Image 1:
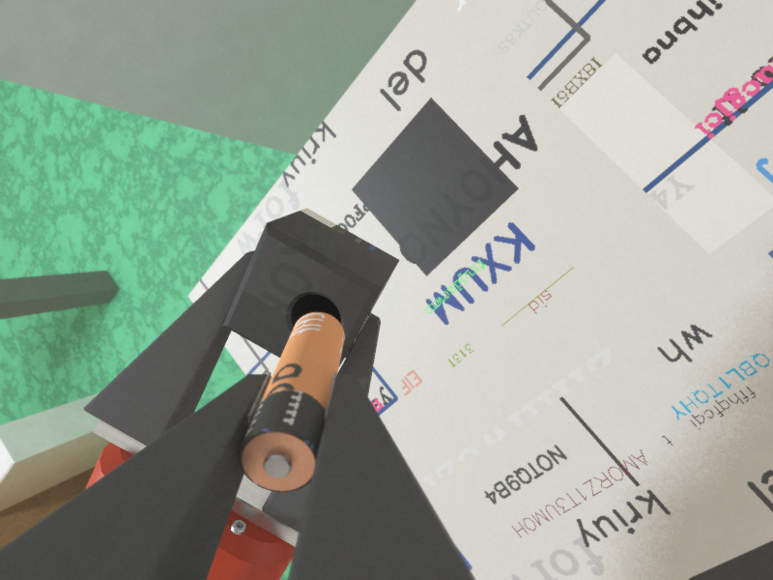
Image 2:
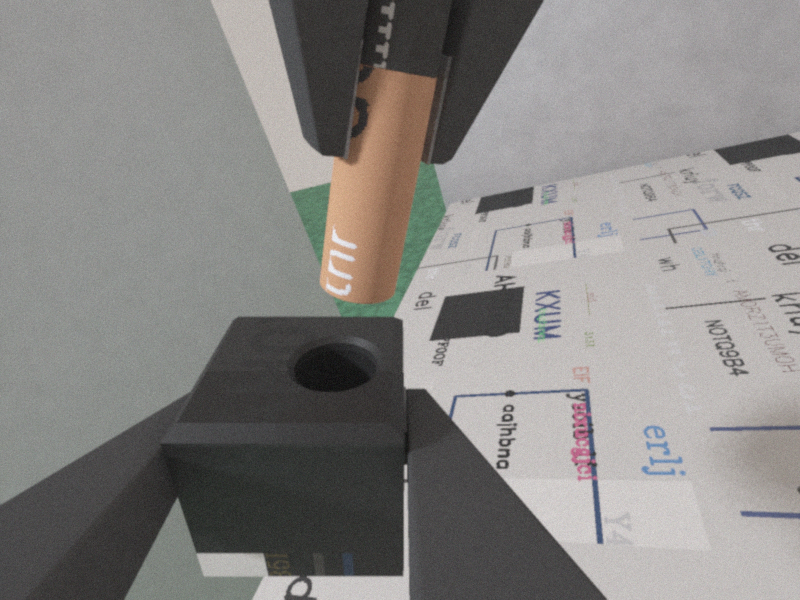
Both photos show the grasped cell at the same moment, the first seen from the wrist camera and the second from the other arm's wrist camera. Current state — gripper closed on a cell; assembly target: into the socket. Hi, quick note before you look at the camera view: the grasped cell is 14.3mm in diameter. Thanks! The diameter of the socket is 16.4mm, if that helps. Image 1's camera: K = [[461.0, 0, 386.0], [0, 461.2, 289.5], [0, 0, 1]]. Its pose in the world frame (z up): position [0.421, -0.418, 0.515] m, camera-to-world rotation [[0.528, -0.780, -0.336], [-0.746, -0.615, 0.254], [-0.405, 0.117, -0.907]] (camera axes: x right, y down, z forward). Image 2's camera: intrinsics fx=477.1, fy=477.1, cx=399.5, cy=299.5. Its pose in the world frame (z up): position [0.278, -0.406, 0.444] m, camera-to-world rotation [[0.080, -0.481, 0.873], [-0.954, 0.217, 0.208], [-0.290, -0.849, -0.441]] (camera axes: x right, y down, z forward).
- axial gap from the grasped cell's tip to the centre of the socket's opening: 14.4 mm
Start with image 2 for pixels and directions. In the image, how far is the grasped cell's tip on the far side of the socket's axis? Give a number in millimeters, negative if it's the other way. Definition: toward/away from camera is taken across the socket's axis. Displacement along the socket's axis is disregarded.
3.5
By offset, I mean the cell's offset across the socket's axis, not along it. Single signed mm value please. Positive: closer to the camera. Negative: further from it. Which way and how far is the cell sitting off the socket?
-3.5
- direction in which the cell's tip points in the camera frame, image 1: [0.01, -0.36, 0.93]
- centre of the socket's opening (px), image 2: [335, 361]
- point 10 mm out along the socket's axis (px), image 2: [331, 317]
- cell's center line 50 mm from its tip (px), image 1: [278, 462]
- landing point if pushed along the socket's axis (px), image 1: [333, 317]
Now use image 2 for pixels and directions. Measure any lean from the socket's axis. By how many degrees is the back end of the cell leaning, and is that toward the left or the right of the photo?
10°, toward the right.
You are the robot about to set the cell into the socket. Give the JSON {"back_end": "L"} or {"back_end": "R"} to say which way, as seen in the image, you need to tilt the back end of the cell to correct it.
{"back_end": "L"}
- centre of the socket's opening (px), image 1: [314, 320]
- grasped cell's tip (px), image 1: [319, 334]
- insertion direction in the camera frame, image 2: [0.00, 0.88, 0.48]
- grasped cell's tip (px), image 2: [357, 286]
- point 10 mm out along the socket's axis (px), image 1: [303, 332]
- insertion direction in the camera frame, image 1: [0.17, -0.29, 0.94]
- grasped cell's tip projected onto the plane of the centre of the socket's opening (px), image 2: [360, 349]
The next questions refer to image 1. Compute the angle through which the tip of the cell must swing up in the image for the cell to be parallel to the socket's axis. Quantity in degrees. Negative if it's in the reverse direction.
-4
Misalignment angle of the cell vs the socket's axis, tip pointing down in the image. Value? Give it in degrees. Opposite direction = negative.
-4
